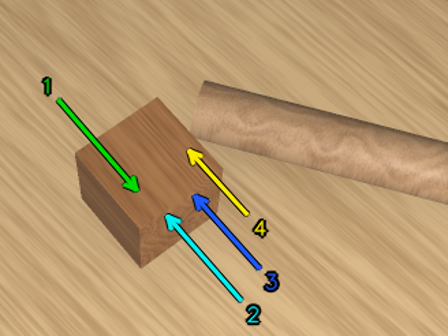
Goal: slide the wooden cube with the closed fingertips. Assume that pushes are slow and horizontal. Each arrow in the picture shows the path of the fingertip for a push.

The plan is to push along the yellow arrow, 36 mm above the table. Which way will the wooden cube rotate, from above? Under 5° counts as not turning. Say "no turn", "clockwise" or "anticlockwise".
anticlockwise
